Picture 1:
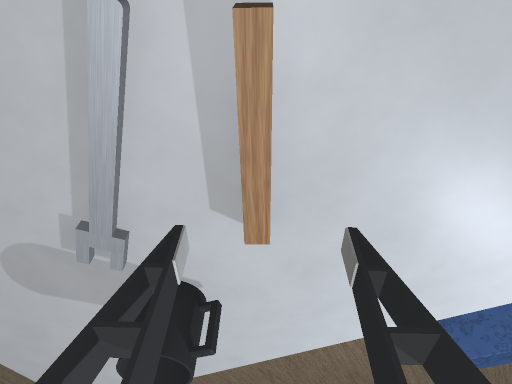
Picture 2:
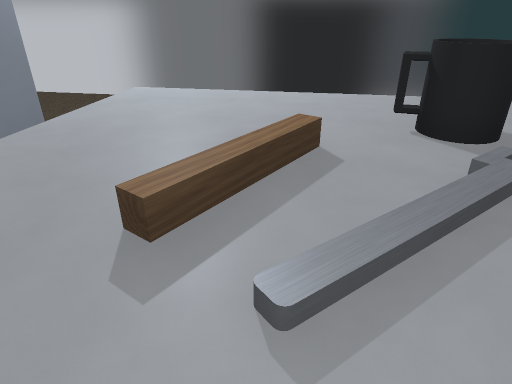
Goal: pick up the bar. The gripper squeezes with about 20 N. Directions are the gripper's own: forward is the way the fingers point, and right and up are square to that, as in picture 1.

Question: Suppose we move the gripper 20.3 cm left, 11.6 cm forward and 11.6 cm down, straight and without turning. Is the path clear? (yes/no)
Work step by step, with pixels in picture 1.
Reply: Path of the gripper's tip: [264, 238] to [51, 238]
Height above the table: 17.0 cm to 5.4 cm
Nothing is in the way.
Answer: yes
